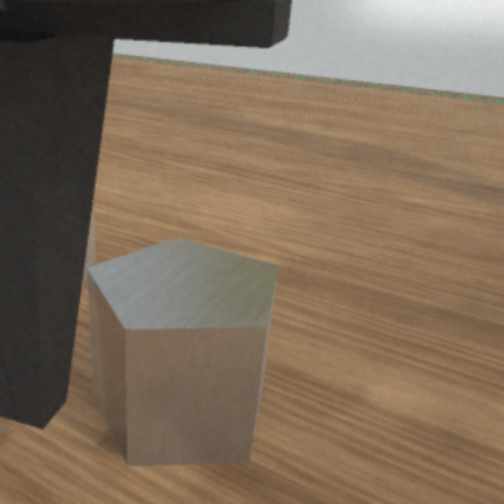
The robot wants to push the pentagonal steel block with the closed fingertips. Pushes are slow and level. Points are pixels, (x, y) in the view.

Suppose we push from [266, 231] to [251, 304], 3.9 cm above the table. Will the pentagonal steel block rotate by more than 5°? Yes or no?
Yes

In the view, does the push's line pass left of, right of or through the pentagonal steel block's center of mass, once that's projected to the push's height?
Right of it

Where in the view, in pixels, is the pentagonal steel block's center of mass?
[183, 349]
